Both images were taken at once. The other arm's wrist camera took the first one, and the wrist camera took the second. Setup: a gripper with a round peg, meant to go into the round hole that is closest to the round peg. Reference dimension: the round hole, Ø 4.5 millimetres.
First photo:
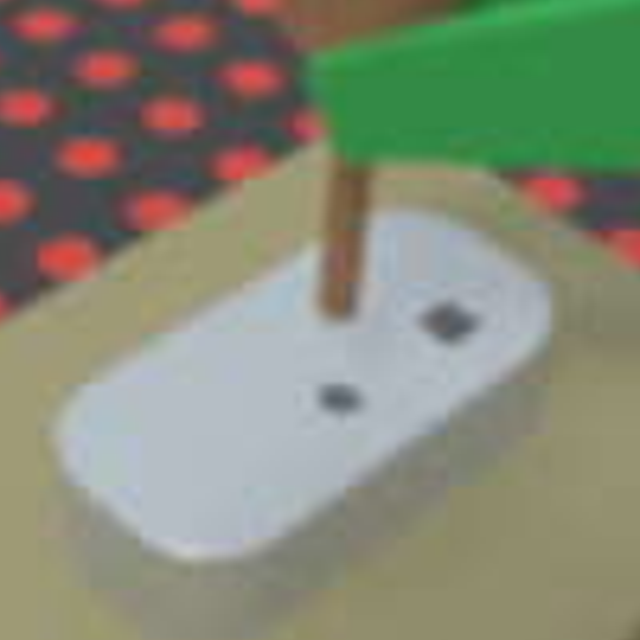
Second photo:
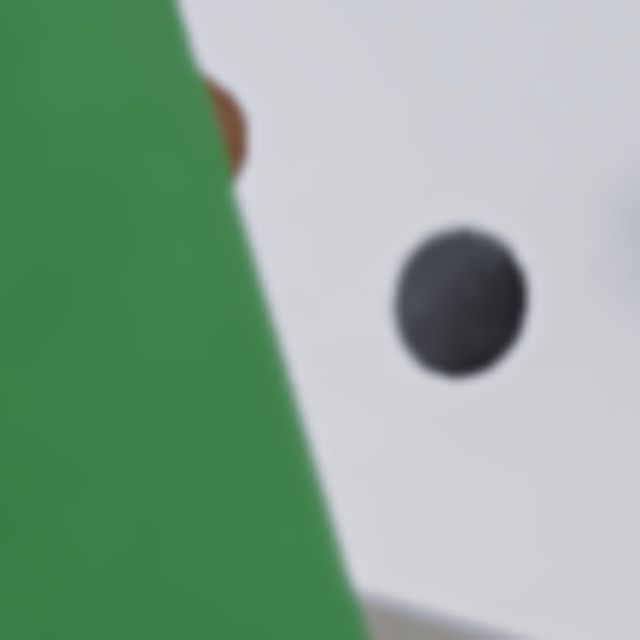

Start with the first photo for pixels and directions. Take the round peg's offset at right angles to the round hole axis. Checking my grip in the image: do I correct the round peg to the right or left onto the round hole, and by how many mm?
Right, 1.4 mm

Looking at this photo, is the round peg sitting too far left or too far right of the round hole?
It's sitting too far left.

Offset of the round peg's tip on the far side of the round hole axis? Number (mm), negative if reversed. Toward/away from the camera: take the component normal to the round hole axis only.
-2.4

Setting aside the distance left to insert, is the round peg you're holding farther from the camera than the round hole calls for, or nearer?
Nearer

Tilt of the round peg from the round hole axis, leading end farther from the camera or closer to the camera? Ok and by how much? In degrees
1° farther

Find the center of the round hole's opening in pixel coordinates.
[341, 397]

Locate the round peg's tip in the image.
[336, 313]

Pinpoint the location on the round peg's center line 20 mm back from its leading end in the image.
[353, 152]

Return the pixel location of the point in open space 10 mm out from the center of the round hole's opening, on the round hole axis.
[349, 327]

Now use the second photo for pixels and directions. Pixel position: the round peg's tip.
[195, 152]

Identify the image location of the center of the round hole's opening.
[458, 301]

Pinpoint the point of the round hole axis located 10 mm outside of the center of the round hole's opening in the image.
[334, 198]

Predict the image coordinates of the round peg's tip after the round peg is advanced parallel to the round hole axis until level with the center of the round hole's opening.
[376, 297]

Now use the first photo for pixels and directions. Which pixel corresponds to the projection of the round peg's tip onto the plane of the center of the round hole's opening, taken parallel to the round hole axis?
[326, 413]

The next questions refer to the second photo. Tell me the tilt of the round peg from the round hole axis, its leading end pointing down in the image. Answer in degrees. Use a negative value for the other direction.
0
